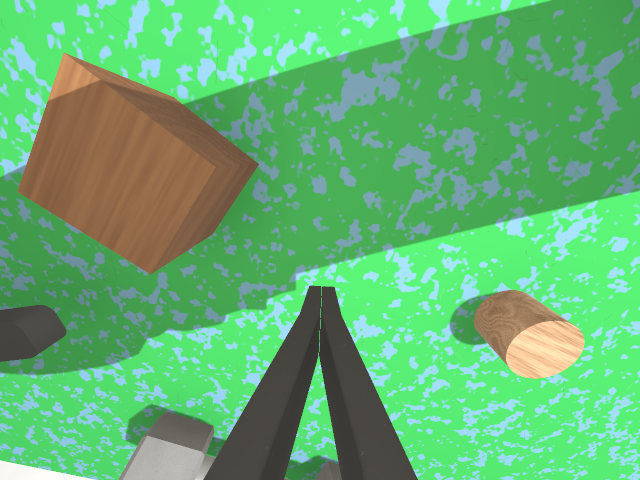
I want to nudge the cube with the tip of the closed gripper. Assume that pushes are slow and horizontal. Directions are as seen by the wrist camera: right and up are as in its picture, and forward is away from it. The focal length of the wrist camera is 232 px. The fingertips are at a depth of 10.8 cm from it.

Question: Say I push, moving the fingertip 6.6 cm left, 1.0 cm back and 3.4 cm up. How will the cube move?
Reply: It slides, and turns clockwise by about 15° (seen from above).

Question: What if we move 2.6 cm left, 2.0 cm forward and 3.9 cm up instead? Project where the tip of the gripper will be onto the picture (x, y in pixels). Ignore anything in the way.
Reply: (274, 224)

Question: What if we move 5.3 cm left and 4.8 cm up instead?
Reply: (207, 203)
